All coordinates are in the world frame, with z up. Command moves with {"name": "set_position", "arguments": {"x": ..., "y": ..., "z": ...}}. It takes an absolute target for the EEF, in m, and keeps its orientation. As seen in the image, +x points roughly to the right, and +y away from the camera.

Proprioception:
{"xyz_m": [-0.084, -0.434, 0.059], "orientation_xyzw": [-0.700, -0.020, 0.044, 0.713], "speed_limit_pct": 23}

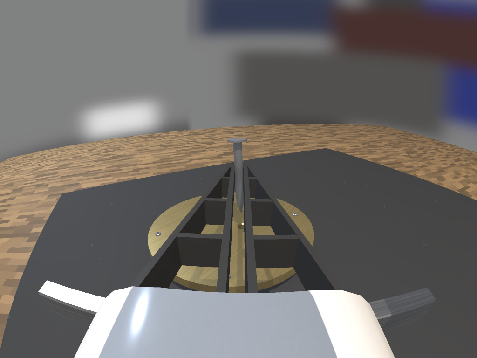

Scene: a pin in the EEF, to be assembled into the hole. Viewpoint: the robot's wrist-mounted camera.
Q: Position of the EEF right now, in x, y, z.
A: [-0.084, -0.434, 0.059]
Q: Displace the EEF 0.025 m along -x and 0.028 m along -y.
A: {"name": "set_position", "arguments": {"x": -0.109, "y": -0.462, "z": 0.059}}
